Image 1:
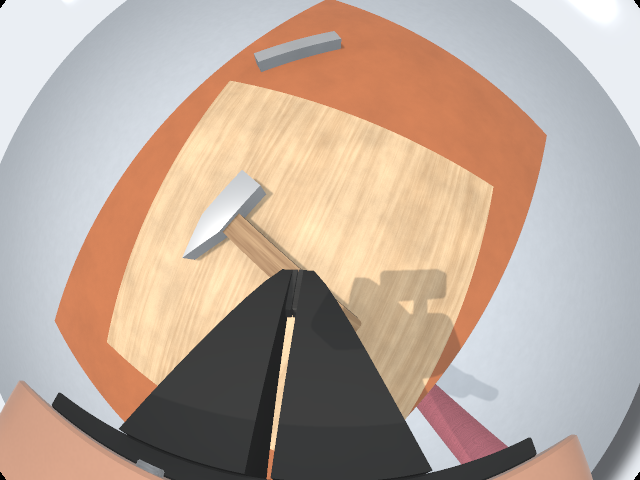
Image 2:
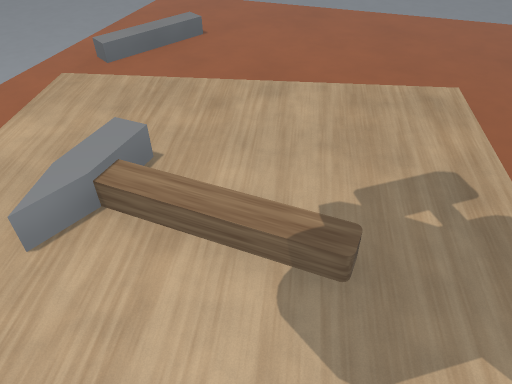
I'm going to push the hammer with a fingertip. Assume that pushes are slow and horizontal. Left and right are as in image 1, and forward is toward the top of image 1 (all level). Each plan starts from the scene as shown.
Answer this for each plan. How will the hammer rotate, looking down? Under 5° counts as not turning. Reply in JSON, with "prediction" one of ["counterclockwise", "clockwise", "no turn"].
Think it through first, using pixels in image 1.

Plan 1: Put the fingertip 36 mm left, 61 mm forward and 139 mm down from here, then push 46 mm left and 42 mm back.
Center of mass: (231, 218)
Path: (276, 215) to (233, 255)
Looking along the push, its line passes 34 mm left of the center of mass.
Pushing on the left turns it clockwise.
Answer: {"prediction": "clockwise"}

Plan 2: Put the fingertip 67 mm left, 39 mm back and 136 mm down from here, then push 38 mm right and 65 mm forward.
Center of mass: (231, 218)
Path: (246, 311) to (282, 249)
Looking along the push, its line passes 67 mm right of the center of mass.
Pushing on the right turns it counterclockwise.
Answer: {"prediction": "counterclockwise"}

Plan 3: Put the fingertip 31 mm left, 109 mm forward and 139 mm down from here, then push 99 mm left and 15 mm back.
Center of mass: (231, 218)
Path: (283, 173) to (200, 190)
Looking along the push, its line passes 40 mm right of the center of mass.
Pushing on the right turns it counterclockwise.
Answer: {"prediction": "counterclockwise"}

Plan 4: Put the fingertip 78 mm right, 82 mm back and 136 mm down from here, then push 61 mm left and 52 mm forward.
Center of mass: (231, 218)
Path: (386, 351) to (328, 304)
The line of the push goes through the center of mass.
That leaves almost no lever to turn it.
Answer: {"prediction": "no turn"}

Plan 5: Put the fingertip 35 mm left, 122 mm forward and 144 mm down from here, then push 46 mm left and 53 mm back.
Center of mass: (231, 218)
Path: (281, 165) to (239, 210)
Looking along the push, its line passes 1 mm right of the center of mass.
That leaves almost no lever to turn it.
Answer: {"prediction": "no turn"}

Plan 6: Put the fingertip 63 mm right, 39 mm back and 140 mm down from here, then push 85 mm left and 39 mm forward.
Center of mass: (231, 218)
Path: (372, 311) to (288, 274)
Looking along the push, its line passes 27 mm left of the center of mass.
Pushing on the left turns it clockwise.
Answer: {"prediction": "clockwise"}
